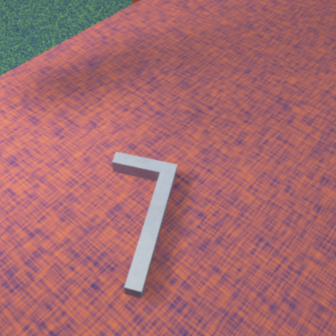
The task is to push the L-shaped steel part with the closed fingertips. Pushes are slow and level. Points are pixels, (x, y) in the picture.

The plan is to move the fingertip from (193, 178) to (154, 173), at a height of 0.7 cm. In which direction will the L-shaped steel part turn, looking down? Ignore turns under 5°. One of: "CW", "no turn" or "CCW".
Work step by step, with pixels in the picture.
In the picture, it goes mostly left.
The center of mass is at (149, 206).
The push's line passes above the center of mass.
Pushing left, above the center of mass, turns it counterclockwise.
Answer: CCW
